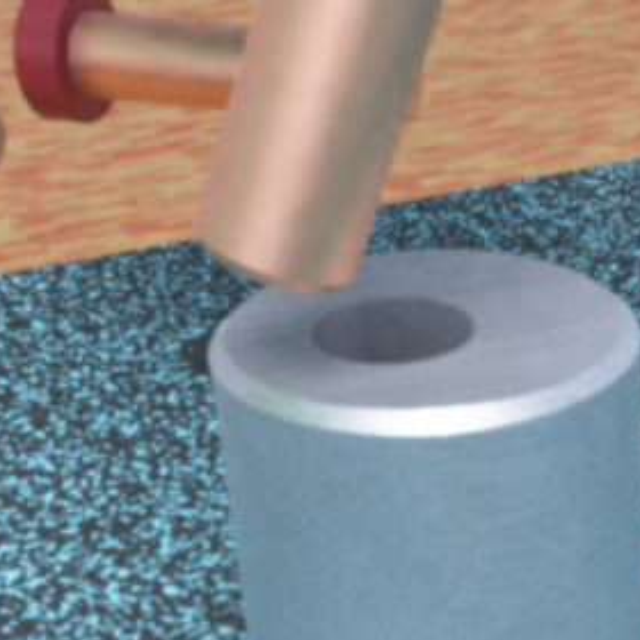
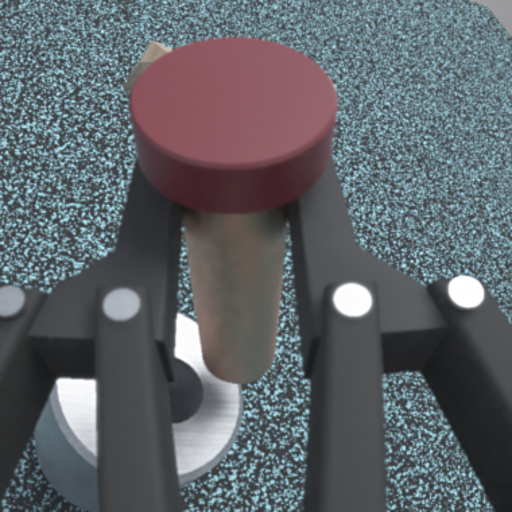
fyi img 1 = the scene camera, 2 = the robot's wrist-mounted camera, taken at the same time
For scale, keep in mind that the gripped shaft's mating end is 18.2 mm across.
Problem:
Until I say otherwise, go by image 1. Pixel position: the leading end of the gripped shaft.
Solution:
[271, 266]
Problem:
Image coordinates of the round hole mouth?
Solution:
[393, 330]
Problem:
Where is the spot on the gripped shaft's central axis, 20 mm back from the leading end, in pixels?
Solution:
[321, 98]
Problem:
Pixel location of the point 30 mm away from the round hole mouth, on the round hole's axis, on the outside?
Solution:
[370, 85]
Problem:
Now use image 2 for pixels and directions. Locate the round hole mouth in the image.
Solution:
[167, 388]
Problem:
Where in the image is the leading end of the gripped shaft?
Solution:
[238, 354]
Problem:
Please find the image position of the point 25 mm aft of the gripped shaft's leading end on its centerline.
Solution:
[237, 302]
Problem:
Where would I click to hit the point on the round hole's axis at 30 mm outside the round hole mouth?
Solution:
[205, 340]
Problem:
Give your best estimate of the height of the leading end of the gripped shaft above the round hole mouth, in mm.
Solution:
12.9
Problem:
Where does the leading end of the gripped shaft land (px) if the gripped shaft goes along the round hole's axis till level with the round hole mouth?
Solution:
[220, 373]
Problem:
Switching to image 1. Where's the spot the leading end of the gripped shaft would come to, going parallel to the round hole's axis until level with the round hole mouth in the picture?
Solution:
[284, 370]
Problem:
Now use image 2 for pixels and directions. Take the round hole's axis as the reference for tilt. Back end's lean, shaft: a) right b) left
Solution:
b
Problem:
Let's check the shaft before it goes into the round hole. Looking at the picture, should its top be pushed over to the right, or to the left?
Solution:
Right
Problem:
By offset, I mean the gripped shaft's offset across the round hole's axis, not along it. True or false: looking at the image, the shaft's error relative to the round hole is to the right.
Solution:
True
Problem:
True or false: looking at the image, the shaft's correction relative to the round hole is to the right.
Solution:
False
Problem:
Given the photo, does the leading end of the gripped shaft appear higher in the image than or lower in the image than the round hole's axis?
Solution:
higher
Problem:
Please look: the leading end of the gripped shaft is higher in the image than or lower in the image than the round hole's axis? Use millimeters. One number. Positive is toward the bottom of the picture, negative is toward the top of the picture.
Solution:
-7.2
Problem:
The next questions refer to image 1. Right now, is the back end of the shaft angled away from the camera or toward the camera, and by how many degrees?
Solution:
Away from the camera, 3.6 degrees
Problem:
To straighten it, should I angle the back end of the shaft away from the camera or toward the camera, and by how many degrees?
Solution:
Toward the camera, 3.6 degrees
